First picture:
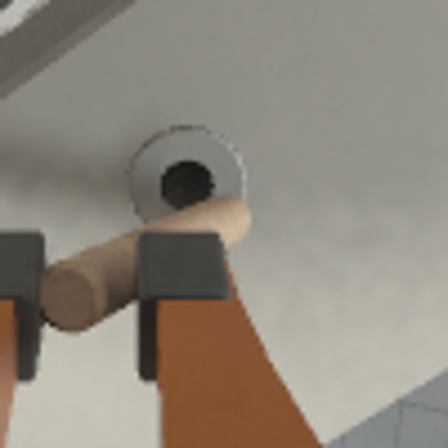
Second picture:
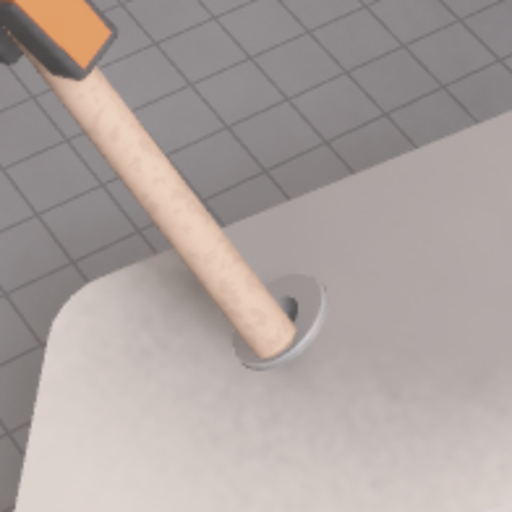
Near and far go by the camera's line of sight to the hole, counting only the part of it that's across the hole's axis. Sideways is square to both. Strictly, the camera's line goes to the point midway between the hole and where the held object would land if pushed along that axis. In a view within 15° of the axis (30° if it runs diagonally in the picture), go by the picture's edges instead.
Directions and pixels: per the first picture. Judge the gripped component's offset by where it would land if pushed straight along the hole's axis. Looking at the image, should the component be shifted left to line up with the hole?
Yes
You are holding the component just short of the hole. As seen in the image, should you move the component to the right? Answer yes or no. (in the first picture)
No
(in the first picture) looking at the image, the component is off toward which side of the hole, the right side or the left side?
the right side
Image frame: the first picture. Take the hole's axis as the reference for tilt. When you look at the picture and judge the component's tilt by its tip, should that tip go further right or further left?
The tip should go further left.
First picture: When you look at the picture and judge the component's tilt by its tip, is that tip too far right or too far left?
The tip is too far right.
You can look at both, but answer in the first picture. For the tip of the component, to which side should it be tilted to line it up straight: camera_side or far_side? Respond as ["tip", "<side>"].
["tip", "camera_side"]
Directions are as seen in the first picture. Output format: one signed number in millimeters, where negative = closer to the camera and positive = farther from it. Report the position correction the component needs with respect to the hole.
-5
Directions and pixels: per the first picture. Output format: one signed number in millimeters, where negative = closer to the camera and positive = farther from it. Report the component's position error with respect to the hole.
5
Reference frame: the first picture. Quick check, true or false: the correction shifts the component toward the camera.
True
